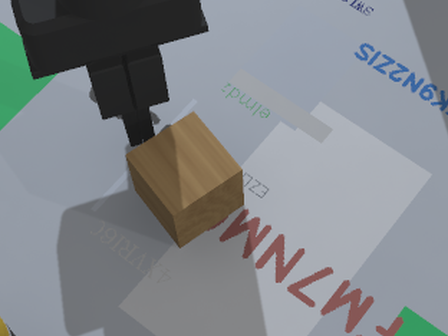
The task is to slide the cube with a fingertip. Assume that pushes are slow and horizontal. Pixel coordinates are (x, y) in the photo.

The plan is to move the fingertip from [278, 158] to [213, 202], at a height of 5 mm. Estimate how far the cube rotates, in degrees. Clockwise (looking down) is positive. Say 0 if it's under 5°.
22
